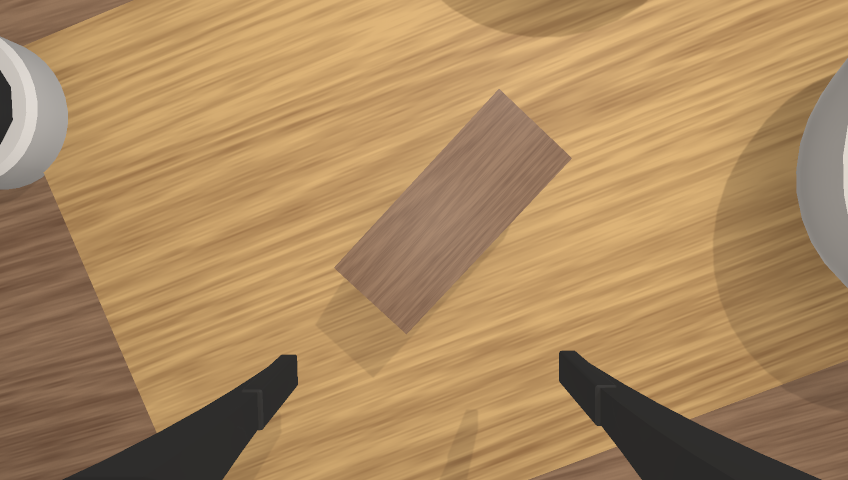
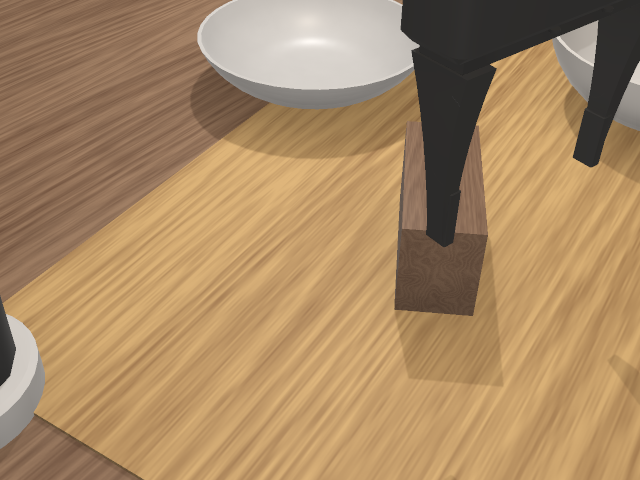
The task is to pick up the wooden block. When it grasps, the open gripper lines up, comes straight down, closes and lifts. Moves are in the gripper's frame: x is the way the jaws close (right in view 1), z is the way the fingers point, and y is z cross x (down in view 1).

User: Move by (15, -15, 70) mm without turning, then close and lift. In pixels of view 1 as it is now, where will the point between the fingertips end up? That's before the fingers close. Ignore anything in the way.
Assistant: (452, 293)

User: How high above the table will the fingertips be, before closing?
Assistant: 13 mm

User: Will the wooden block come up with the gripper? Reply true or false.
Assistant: false

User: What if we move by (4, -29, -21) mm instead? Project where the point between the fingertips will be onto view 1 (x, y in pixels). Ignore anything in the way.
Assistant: (439, 307)

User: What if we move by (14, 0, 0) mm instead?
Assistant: (464, 367)

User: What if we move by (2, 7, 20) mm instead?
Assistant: (432, 365)

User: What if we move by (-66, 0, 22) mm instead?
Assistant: (281, 350)

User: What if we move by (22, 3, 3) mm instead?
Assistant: (484, 371)

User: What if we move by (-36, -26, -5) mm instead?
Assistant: (329, 307)

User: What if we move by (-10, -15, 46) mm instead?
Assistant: (407, 304)
